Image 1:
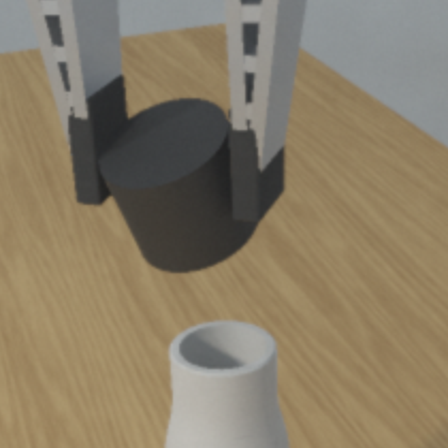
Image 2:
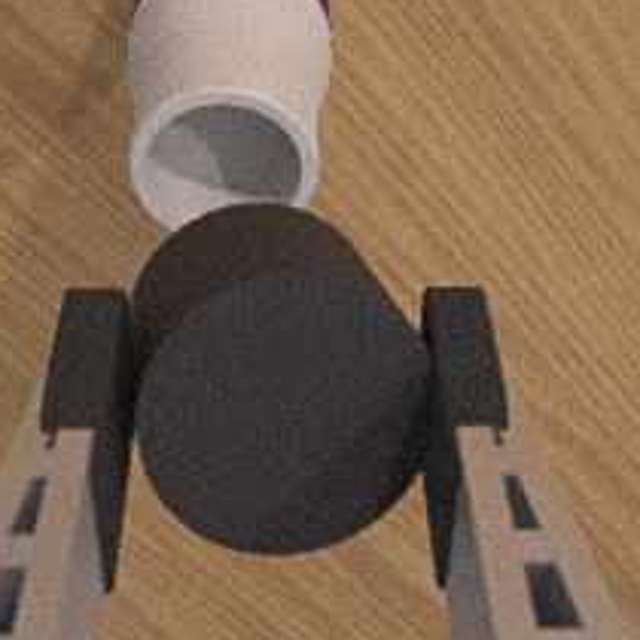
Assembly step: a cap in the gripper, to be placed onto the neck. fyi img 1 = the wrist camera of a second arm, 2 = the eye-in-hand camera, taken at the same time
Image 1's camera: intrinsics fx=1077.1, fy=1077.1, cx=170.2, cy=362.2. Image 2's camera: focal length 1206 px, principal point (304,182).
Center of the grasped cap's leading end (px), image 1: (199,227)
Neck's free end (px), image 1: (222,346)
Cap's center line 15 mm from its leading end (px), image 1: (179,181)
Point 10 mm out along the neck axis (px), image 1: (221,312)
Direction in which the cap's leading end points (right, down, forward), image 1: [0.33, 0.63, 0.70]
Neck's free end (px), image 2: (223,171)
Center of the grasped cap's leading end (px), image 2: (254,323)
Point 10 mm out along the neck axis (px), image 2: (221,212)
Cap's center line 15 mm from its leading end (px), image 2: (272,372)
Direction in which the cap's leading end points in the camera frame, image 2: [-0.18, -0.24, 0.95]
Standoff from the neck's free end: 33 mm
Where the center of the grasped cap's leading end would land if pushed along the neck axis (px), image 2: (257,172)
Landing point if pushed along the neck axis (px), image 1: (205,343)
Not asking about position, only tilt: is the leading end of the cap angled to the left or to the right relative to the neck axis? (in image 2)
Left
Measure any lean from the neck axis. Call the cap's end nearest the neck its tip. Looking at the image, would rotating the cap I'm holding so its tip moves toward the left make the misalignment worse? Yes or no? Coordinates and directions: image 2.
Yes
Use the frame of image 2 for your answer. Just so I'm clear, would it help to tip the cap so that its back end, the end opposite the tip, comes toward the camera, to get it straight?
No
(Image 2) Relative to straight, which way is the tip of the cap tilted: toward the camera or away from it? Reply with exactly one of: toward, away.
away
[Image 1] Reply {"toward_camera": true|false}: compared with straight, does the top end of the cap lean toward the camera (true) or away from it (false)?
{"toward_camera": true}
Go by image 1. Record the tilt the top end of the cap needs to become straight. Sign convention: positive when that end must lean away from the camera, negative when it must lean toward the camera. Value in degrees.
16°
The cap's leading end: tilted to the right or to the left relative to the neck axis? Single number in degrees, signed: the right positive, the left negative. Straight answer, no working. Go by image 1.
+16
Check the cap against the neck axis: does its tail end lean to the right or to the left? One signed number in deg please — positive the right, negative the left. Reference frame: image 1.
-16
